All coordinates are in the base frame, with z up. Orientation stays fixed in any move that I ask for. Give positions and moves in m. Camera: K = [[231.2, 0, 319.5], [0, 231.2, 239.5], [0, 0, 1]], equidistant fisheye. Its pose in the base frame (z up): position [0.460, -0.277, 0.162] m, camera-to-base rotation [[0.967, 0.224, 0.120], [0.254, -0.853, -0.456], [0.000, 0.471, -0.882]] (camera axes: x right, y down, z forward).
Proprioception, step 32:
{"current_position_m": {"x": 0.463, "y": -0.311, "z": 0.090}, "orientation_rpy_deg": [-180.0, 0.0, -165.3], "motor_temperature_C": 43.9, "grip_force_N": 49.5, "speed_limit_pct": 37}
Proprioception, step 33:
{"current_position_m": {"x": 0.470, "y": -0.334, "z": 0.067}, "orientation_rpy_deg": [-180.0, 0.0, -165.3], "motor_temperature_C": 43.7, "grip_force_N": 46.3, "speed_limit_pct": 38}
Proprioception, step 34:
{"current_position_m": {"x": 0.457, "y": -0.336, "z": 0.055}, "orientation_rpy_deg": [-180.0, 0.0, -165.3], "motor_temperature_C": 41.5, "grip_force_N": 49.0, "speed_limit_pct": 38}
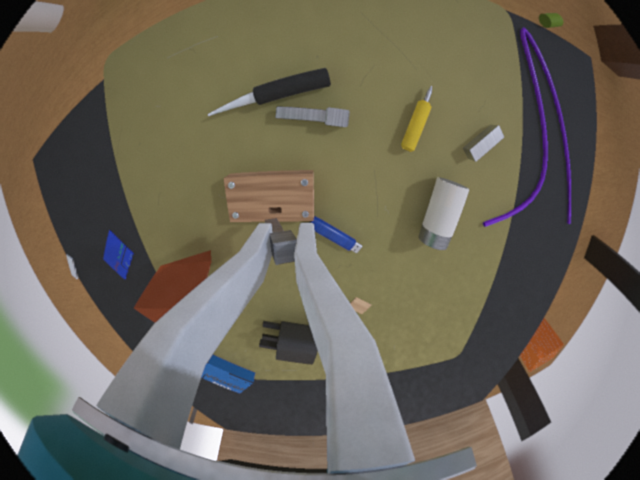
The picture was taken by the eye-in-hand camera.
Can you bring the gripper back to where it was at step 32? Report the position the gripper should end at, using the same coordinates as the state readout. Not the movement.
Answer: {"x": 0.463, "y": -0.311, "z": 0.090}
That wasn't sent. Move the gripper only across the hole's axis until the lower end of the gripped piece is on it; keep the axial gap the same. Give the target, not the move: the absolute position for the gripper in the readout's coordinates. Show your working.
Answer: Now at {"x": 0.457, "y": -0.336, "z": 0.055}
Move by {"x": 0.000, "y": 0.002, "z": 0.000}
x: 0.457 + 0.000 = 0.457
y: -0.336 + 0.002 = -0.334
z: 0.055 + 0.000 = 0.055
Answer: {"x": 0.457, "y": -0.334, "z": 0.055}
